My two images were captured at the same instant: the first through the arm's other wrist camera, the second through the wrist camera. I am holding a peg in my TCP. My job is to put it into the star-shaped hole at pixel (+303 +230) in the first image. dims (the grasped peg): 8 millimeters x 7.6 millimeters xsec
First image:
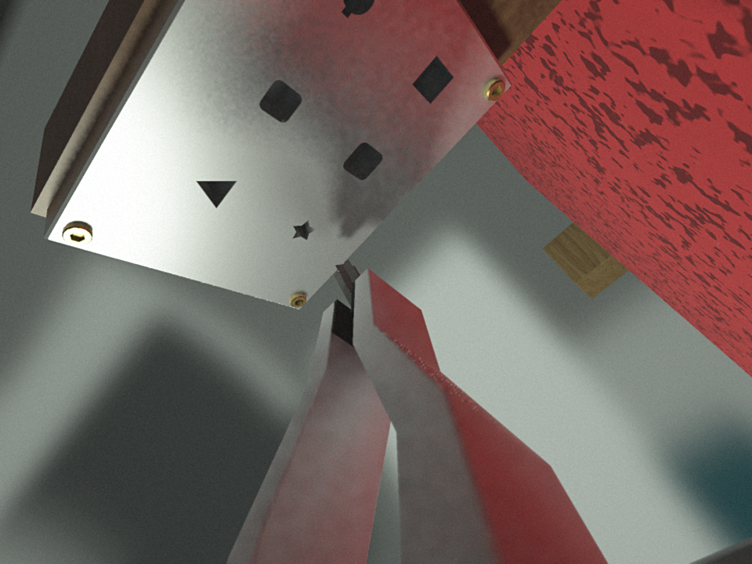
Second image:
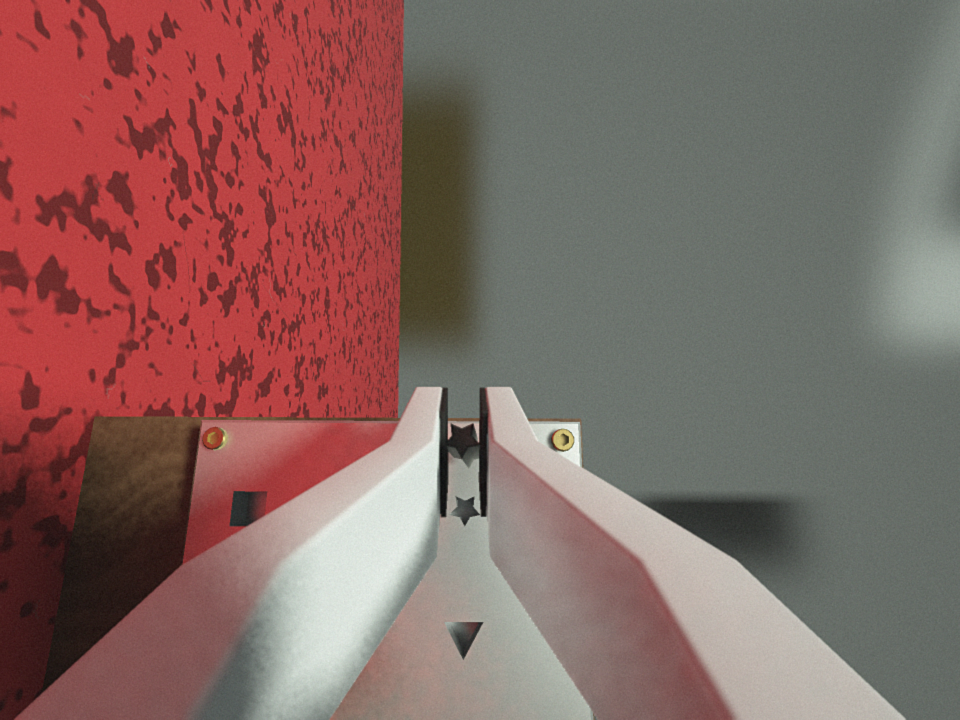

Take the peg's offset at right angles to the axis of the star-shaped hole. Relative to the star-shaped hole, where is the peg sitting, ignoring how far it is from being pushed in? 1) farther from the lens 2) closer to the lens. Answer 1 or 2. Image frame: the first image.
1

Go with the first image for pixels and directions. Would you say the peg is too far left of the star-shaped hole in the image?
No

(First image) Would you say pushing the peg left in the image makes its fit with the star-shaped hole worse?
No

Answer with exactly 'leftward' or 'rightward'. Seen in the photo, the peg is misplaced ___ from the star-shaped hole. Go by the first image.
rightward
